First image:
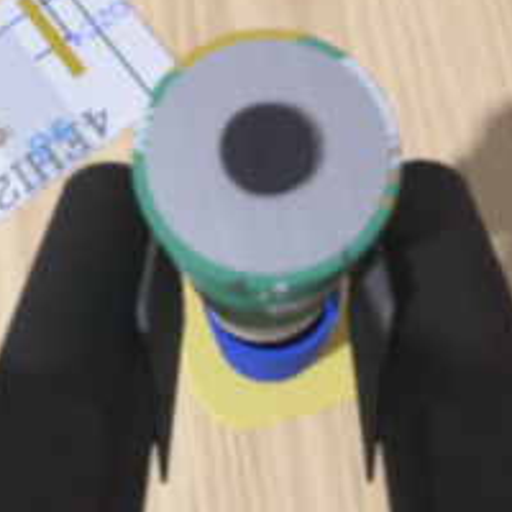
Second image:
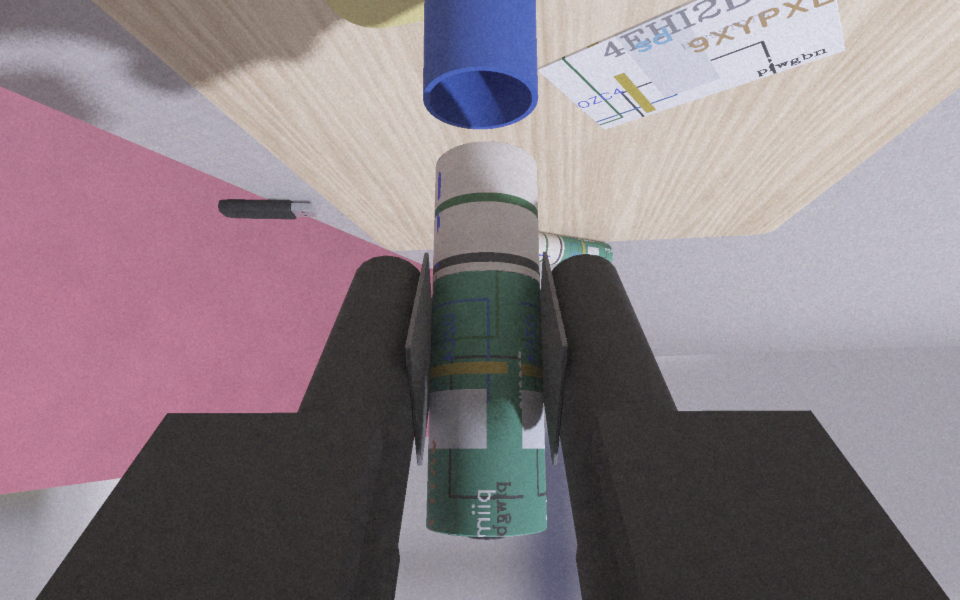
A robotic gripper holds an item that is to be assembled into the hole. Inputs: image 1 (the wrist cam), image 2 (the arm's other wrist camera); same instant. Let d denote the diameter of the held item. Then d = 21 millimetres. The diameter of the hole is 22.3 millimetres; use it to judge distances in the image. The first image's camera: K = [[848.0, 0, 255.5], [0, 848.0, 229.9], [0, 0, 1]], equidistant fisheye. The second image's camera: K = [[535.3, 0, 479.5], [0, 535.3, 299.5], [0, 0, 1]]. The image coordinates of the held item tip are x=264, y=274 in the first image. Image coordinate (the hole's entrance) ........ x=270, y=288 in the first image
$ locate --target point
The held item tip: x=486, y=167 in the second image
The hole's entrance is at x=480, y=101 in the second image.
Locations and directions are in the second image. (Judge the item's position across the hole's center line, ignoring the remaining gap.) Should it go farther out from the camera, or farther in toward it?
Farther out from the camera, 1.0 mm.
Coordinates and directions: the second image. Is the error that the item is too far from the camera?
No
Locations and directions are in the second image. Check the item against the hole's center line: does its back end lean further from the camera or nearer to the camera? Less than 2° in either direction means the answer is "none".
nearer
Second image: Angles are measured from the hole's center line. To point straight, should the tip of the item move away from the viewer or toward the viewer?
toward
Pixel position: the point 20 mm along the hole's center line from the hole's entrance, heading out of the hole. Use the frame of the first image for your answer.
x=271, y=261
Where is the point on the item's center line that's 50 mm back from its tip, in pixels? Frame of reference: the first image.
x=265, y=207
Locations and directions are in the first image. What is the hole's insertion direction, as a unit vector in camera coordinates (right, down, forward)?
[0.01, 0.27, 0.96]
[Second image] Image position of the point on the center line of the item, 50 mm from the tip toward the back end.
x=486, y=411
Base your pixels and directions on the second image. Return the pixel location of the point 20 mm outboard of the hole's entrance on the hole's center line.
x=481, y=189
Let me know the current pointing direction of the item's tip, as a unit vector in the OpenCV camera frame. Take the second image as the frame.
[0.00, -0.96, 0.27]
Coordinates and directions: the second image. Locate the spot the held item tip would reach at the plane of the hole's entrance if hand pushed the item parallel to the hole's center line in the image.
x=485, y=98
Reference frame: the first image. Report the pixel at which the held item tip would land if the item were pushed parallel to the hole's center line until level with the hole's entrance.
x=264, y=294
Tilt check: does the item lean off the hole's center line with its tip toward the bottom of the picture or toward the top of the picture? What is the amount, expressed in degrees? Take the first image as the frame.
up, 5°
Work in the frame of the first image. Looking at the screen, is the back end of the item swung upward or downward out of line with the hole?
downward
